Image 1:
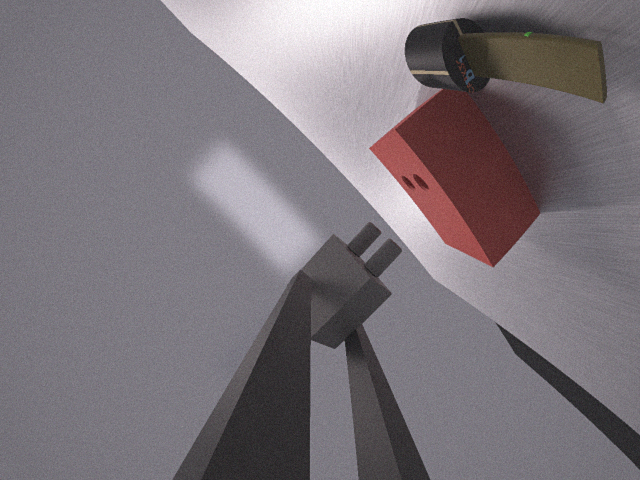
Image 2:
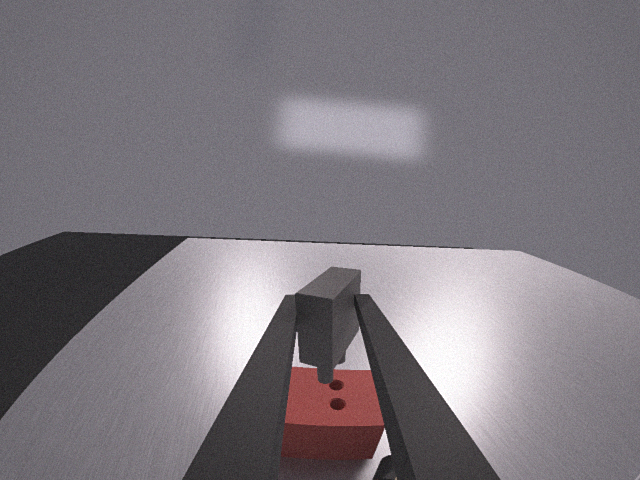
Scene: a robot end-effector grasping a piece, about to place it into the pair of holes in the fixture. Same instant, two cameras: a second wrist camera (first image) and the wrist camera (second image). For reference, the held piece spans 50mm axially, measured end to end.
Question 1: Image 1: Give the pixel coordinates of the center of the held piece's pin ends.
(385,234)
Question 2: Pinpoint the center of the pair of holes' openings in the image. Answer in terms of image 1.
(414,183)
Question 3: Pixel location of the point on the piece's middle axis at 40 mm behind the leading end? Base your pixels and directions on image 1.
(323,301)
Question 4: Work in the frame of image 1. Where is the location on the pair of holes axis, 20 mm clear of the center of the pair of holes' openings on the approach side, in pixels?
(383,211)
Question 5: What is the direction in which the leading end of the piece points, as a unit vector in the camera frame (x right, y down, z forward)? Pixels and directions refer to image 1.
[0.66, -0.74, -0.15]
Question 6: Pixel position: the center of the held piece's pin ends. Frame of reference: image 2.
(332,369)
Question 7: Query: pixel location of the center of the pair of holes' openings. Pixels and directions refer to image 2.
(336,394)
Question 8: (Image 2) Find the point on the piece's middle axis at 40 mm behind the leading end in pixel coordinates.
(331,300)
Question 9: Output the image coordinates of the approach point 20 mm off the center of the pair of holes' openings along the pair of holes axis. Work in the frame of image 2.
(340,369)
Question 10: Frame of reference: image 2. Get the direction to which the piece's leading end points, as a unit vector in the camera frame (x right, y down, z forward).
[0.03, 0.98, 0.22]
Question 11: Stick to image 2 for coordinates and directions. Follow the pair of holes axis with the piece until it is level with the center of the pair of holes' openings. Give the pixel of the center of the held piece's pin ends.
(327,404)
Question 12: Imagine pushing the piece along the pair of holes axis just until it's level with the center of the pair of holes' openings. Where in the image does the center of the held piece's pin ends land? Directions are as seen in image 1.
(429,193)
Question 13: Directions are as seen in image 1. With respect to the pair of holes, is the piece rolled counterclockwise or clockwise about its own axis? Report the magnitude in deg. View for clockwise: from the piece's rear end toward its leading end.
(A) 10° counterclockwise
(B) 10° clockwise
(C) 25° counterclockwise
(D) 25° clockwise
D
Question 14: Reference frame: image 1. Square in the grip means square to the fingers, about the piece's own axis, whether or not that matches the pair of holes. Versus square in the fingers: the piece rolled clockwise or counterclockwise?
Clockwise
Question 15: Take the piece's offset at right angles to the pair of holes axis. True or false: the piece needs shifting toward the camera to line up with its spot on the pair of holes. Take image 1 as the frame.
False
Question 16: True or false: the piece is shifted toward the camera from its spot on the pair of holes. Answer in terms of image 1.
True
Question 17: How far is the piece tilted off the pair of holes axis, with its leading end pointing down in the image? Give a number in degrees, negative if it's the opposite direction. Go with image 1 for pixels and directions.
-6
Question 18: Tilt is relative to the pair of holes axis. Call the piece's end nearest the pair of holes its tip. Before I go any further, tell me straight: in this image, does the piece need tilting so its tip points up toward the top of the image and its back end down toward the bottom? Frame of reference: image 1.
No
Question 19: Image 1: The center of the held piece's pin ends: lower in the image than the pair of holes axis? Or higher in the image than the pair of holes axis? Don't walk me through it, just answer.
Lower
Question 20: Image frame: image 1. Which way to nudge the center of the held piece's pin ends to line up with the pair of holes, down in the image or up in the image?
Up
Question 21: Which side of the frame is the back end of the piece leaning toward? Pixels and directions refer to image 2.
Left
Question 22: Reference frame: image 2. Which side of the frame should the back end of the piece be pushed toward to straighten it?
Right
